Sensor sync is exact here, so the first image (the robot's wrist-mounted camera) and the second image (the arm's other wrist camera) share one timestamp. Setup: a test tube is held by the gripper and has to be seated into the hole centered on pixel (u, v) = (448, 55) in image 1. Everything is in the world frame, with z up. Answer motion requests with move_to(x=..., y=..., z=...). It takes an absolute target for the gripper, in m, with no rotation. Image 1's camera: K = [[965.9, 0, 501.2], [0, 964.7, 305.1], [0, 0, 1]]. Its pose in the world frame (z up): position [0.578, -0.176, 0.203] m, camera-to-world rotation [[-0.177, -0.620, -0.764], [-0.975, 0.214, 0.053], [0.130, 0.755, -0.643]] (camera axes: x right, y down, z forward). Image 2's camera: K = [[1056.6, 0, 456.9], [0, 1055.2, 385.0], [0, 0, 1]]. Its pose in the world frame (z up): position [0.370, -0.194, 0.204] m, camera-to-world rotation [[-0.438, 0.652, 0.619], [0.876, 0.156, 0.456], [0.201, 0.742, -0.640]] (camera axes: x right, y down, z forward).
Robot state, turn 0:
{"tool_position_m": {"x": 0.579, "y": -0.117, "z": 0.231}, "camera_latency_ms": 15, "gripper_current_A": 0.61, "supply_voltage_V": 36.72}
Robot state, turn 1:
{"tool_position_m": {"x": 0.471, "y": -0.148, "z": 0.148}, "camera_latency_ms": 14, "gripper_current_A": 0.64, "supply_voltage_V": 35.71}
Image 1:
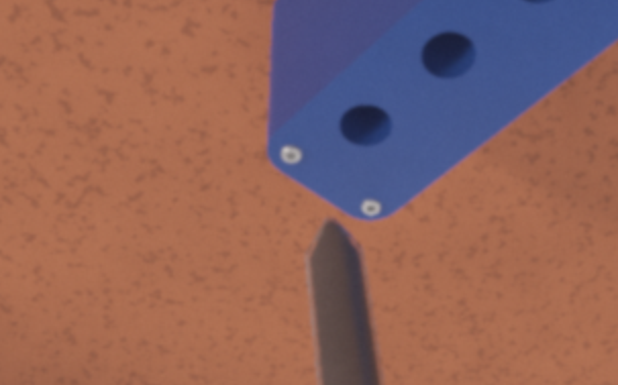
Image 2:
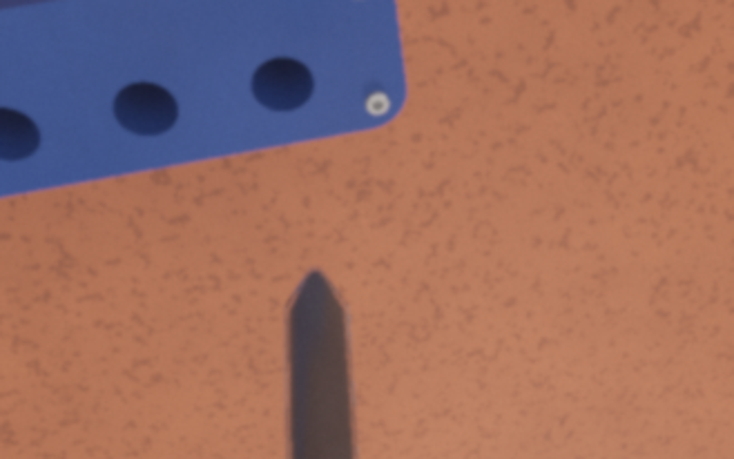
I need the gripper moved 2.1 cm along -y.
move_to(x=0.471, y=-0.169, z=0.148)

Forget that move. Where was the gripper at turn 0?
{"x": 0.579, "y": -0.117, "z": 0.231}
